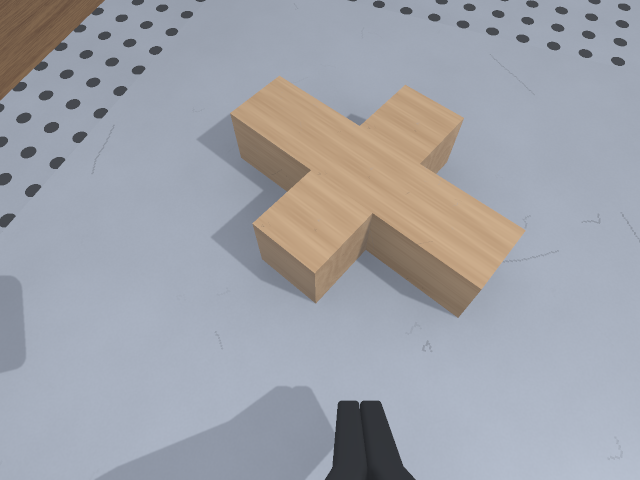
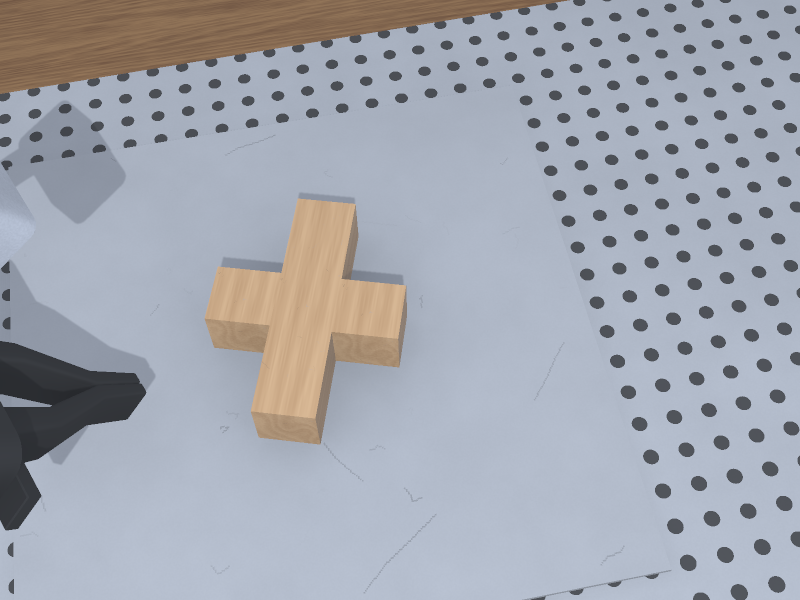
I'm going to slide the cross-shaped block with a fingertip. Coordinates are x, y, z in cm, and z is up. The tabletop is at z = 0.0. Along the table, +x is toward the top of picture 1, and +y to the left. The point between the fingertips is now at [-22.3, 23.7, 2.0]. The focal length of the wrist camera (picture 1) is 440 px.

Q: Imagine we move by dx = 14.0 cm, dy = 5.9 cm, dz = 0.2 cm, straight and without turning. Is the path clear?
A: No
